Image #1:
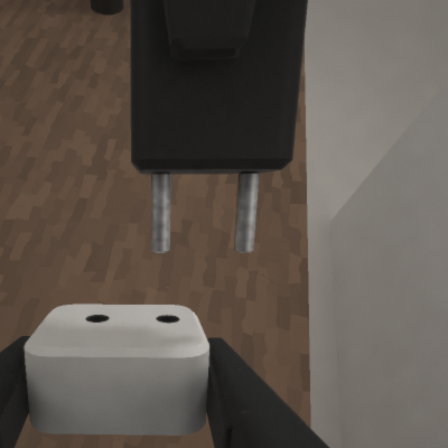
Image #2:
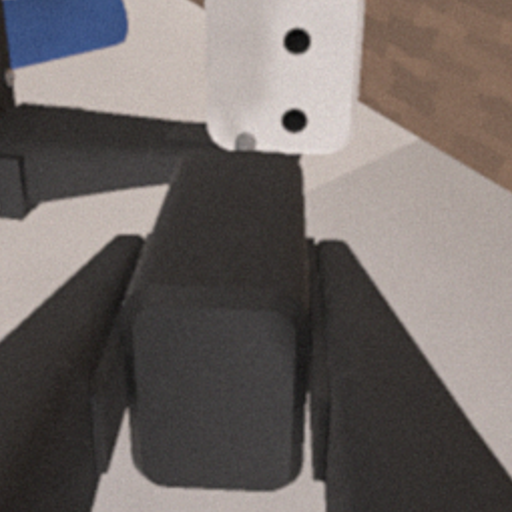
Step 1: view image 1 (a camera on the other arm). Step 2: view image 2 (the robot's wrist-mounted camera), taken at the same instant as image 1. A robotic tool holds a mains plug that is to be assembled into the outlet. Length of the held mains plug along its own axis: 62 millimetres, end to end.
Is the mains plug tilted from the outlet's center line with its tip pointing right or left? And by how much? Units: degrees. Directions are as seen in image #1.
0°
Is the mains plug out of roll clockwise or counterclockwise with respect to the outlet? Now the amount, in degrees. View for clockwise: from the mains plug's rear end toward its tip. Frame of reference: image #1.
0°
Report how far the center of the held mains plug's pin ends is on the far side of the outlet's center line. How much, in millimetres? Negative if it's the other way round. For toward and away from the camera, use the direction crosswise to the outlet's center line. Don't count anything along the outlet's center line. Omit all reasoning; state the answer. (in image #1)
-9.1
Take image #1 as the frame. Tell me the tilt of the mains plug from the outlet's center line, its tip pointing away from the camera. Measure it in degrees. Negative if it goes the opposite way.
0
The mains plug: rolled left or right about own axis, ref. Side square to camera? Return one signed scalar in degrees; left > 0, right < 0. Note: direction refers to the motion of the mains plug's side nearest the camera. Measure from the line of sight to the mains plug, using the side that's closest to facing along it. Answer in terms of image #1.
-9
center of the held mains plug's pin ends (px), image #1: [201, 252]
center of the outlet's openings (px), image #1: [132, 318]
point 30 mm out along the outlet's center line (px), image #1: [132, 205]
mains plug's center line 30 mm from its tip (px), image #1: [207, 110]
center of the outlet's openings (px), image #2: [295, 82]
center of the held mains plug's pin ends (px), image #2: [245, 183]
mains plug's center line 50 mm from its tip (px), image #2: [223, 342]
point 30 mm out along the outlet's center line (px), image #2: [297, 130]
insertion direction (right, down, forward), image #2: [0.04, -0.36, 0.93]
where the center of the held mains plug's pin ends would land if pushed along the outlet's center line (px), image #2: [250, 146]
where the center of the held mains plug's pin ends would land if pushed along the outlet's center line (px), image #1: [198, 332]
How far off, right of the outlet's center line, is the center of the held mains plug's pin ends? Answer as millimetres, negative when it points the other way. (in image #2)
-9.4
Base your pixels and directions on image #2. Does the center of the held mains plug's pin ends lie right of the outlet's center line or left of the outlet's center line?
left
